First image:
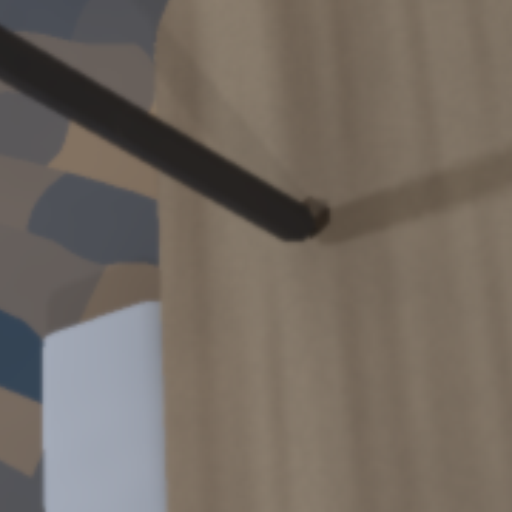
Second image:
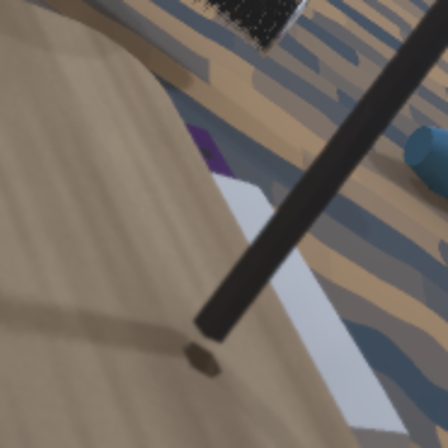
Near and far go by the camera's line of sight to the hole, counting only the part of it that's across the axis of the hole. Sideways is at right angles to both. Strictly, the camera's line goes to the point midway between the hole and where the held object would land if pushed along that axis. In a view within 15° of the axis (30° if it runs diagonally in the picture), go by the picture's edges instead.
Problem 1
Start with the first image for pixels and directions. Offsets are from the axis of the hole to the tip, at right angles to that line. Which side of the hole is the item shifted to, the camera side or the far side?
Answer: The camera side, 1.2 mm.
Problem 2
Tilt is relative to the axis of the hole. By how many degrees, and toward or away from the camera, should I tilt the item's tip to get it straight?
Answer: 2 degrees, toward the camera.
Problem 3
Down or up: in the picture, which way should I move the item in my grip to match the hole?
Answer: up
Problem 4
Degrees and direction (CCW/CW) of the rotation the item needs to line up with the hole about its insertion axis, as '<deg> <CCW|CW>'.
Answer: 14 CW
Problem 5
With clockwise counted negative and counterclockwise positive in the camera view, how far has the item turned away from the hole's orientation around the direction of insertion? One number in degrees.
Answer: +14°
